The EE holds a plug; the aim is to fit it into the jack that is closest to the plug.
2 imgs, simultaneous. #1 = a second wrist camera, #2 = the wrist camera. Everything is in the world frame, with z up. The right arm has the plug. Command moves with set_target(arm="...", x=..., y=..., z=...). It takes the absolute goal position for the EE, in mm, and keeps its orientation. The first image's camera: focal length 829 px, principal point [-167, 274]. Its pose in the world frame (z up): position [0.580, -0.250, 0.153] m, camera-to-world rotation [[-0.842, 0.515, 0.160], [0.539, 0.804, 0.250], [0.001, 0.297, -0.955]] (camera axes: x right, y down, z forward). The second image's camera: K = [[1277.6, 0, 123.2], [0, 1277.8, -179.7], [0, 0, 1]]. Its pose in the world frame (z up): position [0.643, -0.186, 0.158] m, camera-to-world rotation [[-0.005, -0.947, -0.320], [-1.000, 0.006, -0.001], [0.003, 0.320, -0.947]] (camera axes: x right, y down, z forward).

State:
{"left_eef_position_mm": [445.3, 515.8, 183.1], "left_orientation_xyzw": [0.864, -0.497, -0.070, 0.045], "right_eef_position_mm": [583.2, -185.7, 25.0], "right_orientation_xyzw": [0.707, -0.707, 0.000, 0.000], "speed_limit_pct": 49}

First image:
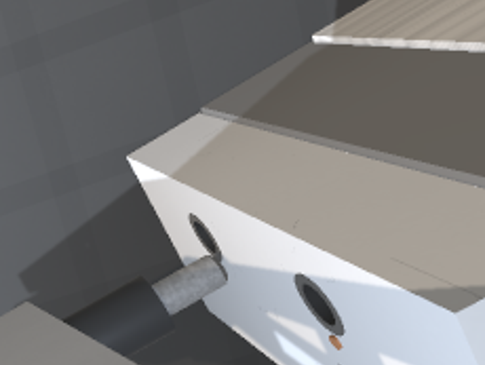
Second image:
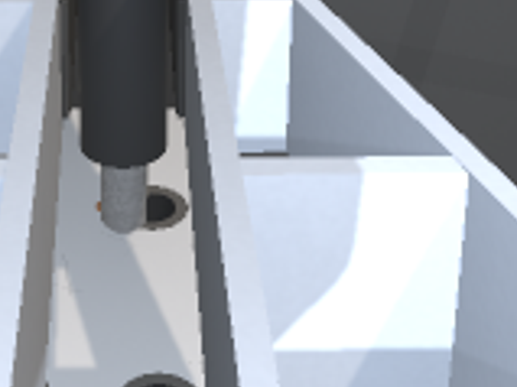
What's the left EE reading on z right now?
183.1 mm
